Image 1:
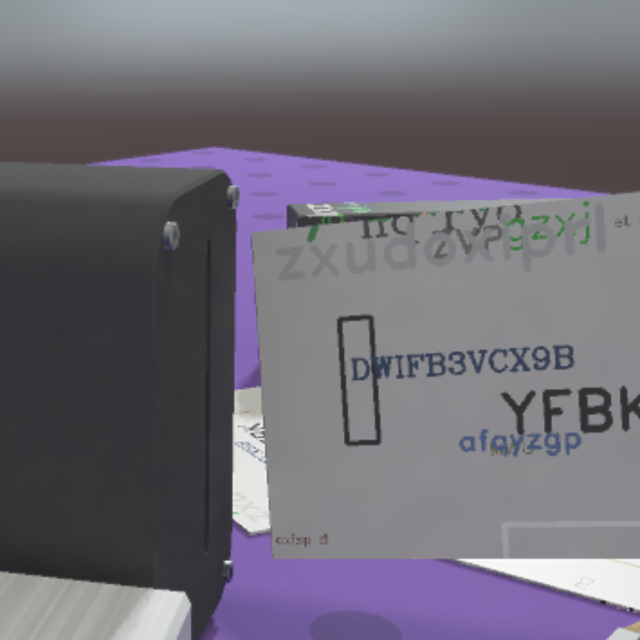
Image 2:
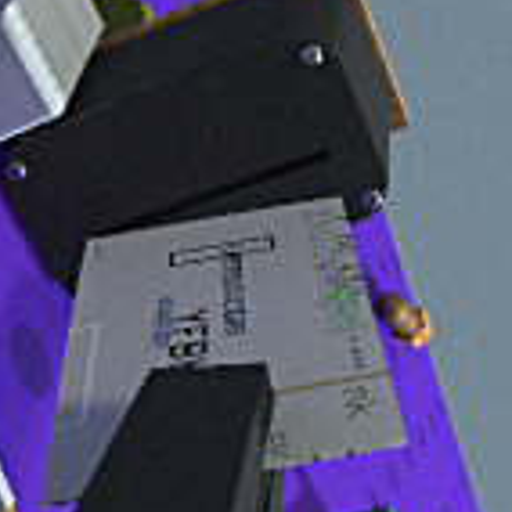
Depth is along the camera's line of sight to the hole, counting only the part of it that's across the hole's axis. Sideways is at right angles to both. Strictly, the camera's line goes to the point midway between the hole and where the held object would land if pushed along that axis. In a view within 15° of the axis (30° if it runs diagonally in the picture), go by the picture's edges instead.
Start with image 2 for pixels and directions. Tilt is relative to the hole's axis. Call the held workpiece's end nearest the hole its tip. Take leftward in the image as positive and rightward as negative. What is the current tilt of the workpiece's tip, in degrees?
7°

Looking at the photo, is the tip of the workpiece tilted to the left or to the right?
To the left.

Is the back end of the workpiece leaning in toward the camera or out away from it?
toward

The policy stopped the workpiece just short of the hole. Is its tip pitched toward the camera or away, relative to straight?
Its tip is pitched away from the camera.

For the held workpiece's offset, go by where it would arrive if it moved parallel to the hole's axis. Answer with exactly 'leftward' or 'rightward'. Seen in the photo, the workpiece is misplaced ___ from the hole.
rightward

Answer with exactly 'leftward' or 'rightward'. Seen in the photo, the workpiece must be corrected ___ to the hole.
leftward

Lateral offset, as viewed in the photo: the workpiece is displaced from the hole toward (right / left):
Right

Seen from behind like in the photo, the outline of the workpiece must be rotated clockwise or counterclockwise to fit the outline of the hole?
counterclockwise

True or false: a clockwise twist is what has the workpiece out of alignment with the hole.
True

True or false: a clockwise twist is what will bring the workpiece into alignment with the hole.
False
